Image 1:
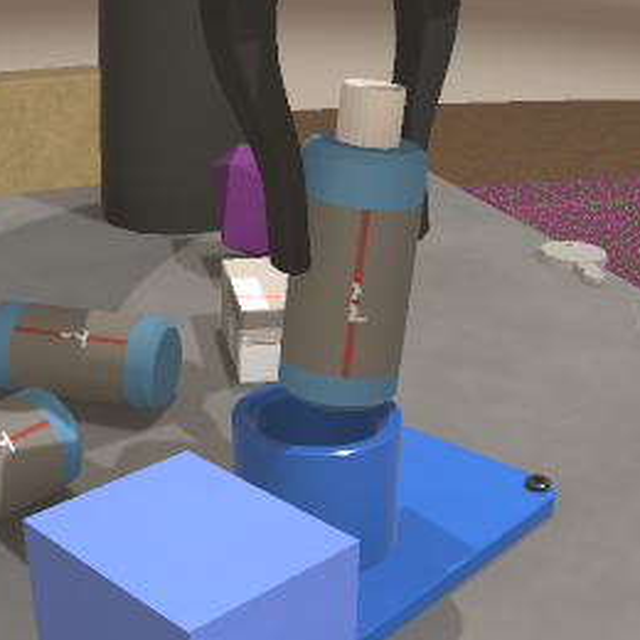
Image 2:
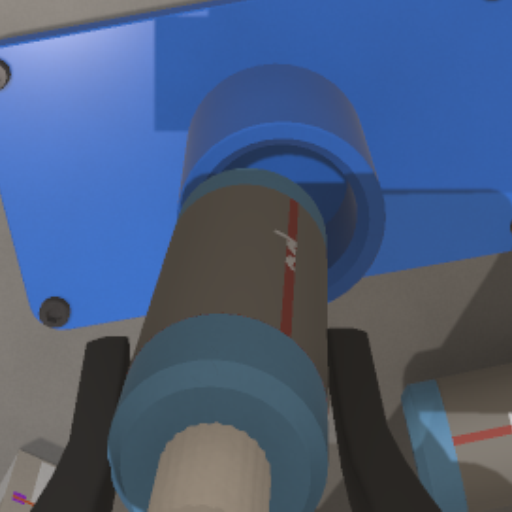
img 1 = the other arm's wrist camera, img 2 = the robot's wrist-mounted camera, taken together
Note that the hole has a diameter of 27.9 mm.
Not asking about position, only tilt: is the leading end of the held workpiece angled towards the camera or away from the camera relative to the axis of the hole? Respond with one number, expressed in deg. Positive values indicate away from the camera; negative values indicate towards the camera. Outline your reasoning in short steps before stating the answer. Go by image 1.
Leading end at (336, 390)
50 mm back along its center line: (363, 169)
If it were straight, that would be at (344, 170)
The difference has a component of 2.5 px away from the camera
At about 1.2 px/mm, that's 2.5 / 1.2 = 2.1 mm
Its back end leans asin(2.1 / 50) = 2° that way, so its leading end points towards the camera
Final answer: -2
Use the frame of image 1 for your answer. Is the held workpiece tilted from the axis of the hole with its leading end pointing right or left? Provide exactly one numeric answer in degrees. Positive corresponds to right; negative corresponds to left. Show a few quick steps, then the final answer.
Leading end at (336, 390)
50 mm back along its center line: (363, 169)
If it were straight, that would be at (344, 170)
The difference has a component of 18.9 px right
At about 4.84 px/mm, that's 18.9 / 4.84 = 3.9 mm
Its back end leans asin(3.9 / 50) = 4° that way, so its leading end points left
Final answer: -4
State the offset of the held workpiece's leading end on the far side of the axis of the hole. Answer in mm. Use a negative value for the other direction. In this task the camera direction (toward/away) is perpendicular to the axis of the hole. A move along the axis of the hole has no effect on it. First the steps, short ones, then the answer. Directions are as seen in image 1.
Image 1: leading end at (336, 390), hole at (317, 413)
Image 2: leading end at (251, 233), hole at (281, 221)
Let g be the gap along the axis, d the offset away from image 1's camera, and s the offset to the right in image 1
s ≈ 4.1 mm
In image 1 it looks 5.2 mm out along the axis: 0.9 g + 0.44 d = 5.2
In image 2 it looks -5.4 mm across the axis (right is positive): -0.71 d - 0.7 s = -5.4
Solving: g = 4.0 mm, d = 3.6 mm
Final answer: 3.6
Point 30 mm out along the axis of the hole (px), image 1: (320, 284)
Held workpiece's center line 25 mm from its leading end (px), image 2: (238, 316)
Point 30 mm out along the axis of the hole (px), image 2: (289, 323)
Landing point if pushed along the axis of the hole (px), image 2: (251, 222)
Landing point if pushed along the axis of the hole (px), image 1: (335, 407)
